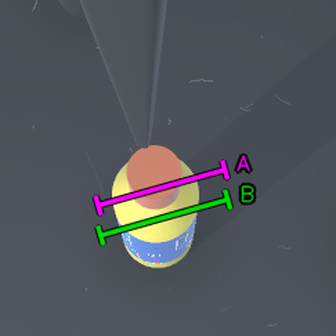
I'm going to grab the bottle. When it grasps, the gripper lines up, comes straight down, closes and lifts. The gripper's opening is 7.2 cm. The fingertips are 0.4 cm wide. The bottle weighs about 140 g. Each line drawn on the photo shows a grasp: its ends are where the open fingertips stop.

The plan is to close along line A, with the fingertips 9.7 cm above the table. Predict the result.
It's held firmly, and lifts cleanly.
